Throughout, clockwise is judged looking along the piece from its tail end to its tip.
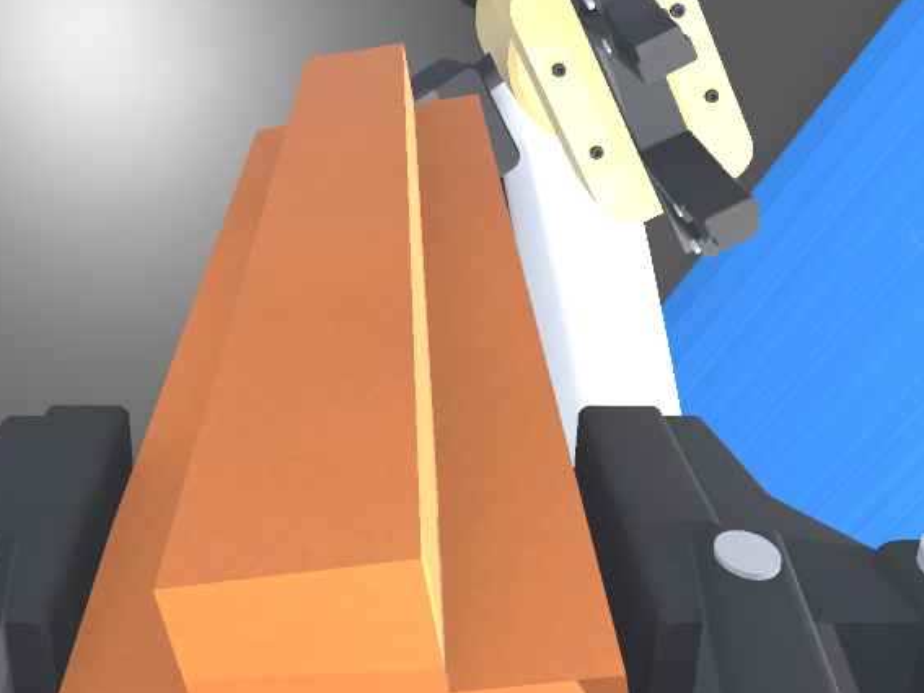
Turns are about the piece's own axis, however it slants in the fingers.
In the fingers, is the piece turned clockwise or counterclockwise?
Counterclockwise
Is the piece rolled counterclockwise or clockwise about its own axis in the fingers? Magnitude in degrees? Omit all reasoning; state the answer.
10.7° counterclockwise
